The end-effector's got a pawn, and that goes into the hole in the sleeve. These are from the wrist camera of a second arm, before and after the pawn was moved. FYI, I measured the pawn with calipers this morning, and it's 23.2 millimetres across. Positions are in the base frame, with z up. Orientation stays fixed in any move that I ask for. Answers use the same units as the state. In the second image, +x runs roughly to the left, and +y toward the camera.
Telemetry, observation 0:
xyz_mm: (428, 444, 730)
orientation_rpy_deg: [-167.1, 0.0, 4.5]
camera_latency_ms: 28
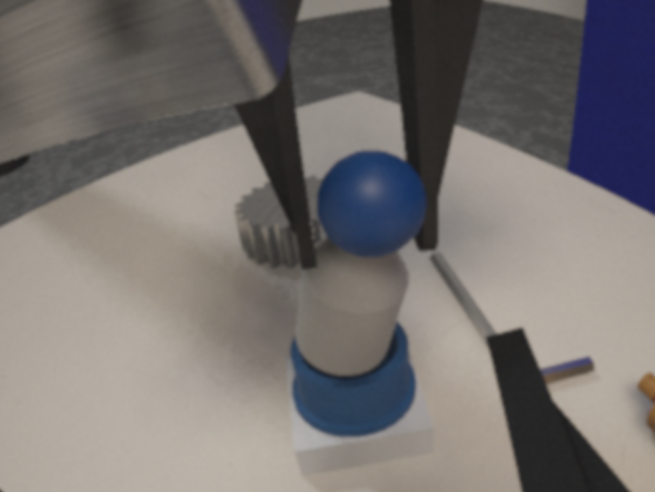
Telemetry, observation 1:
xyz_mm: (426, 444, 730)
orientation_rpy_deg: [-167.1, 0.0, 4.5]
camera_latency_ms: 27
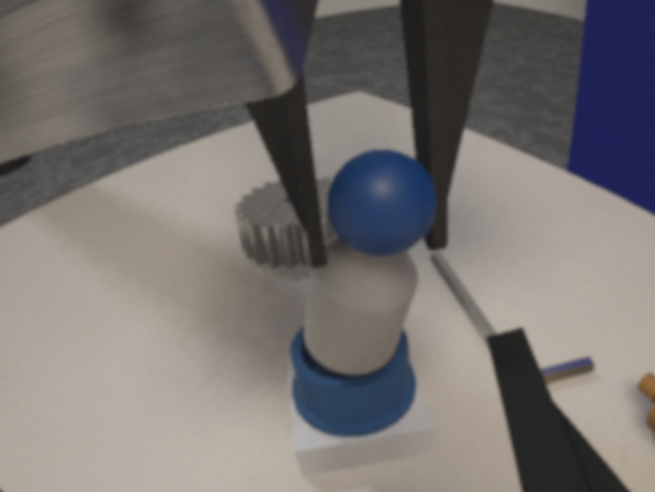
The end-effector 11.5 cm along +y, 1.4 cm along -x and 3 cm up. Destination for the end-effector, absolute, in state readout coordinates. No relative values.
(412, 559, 760)
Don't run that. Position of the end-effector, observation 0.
(428, 444, 730)
